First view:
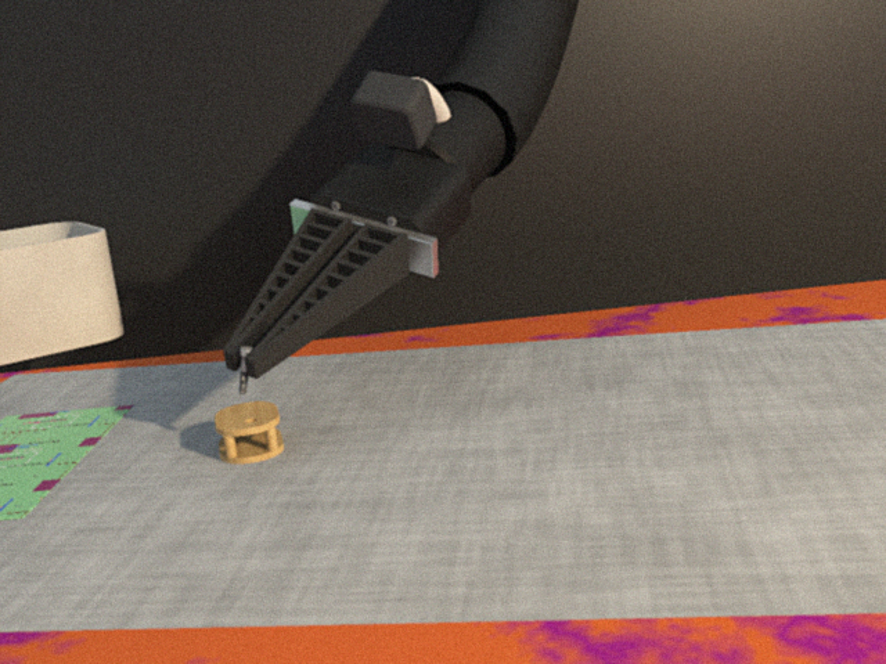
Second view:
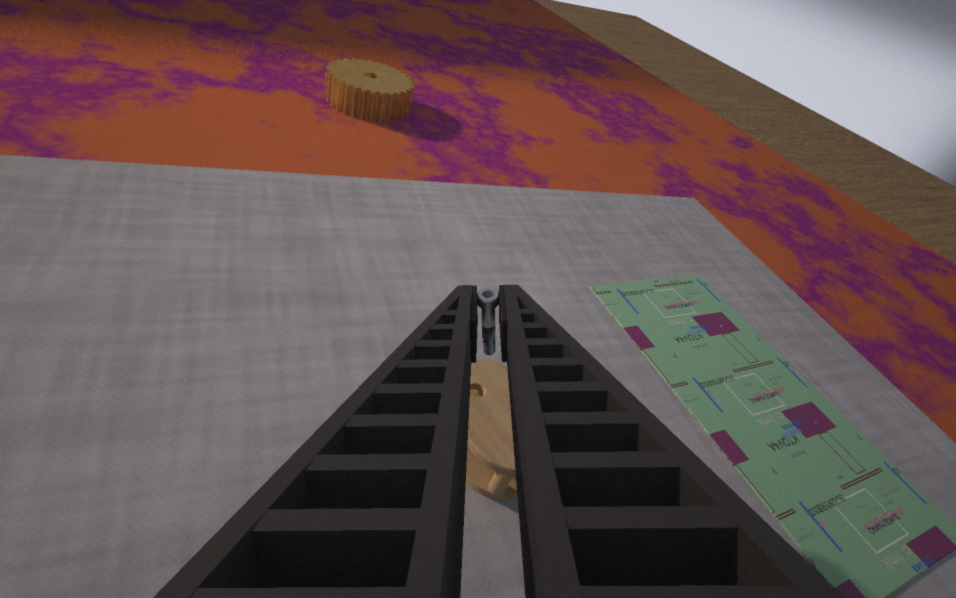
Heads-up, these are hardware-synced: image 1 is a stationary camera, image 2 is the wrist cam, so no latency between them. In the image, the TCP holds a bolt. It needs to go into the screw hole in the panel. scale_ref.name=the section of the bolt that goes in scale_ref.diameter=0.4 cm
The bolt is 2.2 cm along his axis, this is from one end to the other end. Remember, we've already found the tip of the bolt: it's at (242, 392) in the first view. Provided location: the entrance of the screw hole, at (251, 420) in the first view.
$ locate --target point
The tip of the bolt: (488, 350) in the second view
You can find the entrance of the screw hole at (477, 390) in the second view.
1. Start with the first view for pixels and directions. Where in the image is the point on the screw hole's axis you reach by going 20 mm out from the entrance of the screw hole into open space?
(244, 379)

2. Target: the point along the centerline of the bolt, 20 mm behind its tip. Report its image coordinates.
(246, 353)

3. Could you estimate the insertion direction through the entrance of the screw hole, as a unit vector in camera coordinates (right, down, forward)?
[0.10, 0.96, 0.24]

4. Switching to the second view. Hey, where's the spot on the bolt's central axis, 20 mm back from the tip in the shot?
(488, 301)

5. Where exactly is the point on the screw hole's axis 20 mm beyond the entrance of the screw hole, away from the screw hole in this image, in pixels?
(494, 346)

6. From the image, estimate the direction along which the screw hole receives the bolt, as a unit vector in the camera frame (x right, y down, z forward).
[-0.24, 0.73, 0.63]

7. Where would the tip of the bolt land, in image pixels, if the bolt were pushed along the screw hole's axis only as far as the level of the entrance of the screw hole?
(476, 382)

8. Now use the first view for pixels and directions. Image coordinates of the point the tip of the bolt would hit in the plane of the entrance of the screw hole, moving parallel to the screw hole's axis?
(247, 422)

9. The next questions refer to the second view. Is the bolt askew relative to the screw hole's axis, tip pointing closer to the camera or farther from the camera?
farther

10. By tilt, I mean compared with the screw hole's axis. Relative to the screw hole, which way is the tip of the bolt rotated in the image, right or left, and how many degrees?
Right, 14.7 degrees

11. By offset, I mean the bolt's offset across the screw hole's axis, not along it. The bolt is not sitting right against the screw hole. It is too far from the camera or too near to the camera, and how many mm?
Too far from the camera, by 3.1 mm.

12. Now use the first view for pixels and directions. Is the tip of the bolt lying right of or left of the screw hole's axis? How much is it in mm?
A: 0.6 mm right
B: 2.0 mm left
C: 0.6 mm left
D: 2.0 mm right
B

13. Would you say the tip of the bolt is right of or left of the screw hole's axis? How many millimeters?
left, 2.0 mm

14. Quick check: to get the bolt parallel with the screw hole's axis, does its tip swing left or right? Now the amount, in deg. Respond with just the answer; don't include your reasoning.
right, 12.6°

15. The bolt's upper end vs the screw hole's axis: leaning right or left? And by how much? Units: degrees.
right, 12.6°
